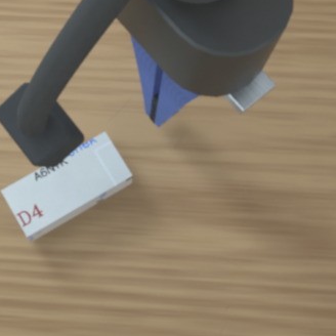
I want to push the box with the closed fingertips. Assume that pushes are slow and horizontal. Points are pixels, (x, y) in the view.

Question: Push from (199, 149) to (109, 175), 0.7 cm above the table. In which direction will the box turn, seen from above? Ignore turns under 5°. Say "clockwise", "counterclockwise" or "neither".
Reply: neither
